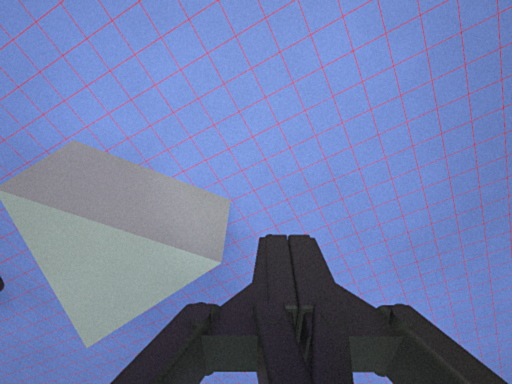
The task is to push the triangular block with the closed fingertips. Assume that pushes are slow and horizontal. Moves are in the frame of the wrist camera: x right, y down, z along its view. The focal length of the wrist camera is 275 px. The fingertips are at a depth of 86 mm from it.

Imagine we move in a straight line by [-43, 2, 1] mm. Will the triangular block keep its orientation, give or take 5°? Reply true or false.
false

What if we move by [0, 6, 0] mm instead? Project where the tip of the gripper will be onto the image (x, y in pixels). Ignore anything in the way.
[285, 274]

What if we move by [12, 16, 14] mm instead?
[313, 291]
